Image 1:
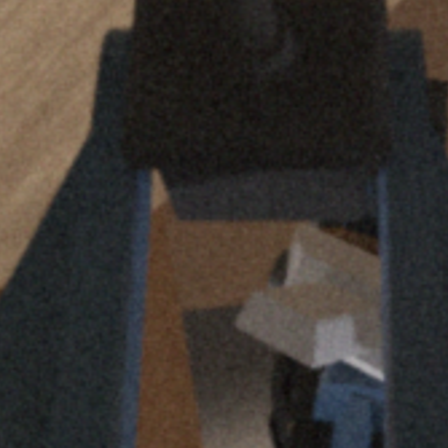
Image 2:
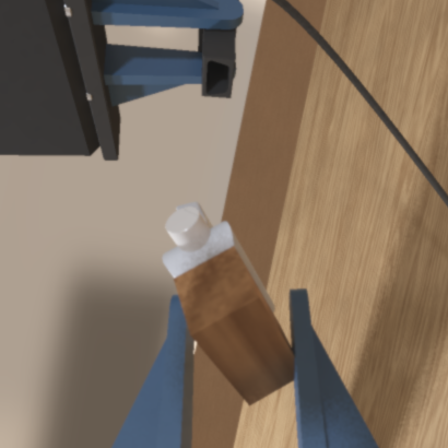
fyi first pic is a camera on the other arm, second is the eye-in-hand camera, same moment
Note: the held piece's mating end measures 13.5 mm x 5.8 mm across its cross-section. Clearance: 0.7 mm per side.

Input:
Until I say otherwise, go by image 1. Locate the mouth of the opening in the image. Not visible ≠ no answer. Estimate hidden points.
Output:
(271, 171)
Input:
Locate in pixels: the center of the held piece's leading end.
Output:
(278, 325)
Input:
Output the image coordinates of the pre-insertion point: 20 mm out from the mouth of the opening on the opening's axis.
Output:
(277, 221)
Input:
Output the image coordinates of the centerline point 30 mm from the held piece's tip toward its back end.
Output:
(370, 306)
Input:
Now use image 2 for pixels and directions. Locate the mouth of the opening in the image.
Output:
(217, 79)
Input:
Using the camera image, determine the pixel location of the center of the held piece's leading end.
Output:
(196, 218)
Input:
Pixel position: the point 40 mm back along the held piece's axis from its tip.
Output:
(240, 325)
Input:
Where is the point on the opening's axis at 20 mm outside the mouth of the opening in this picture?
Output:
(218, 127)
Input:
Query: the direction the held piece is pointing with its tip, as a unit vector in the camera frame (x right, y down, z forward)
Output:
[-0.36, -0.55, 0.75]
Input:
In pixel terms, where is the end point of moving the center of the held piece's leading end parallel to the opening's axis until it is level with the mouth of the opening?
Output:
(199, 79)
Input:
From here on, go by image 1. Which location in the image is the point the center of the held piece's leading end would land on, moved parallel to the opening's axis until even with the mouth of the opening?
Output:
(263, 233)
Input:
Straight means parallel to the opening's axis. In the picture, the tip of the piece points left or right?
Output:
left
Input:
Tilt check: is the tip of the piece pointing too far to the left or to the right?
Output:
left
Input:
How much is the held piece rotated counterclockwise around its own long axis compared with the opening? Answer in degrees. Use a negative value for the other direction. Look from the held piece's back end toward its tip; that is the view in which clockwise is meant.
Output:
24
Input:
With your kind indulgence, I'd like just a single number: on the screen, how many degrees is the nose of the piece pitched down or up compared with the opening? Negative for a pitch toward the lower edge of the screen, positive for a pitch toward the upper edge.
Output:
-13°
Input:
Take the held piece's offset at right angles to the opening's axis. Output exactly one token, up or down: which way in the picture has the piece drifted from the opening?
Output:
down
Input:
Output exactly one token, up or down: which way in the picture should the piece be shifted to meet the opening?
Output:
up
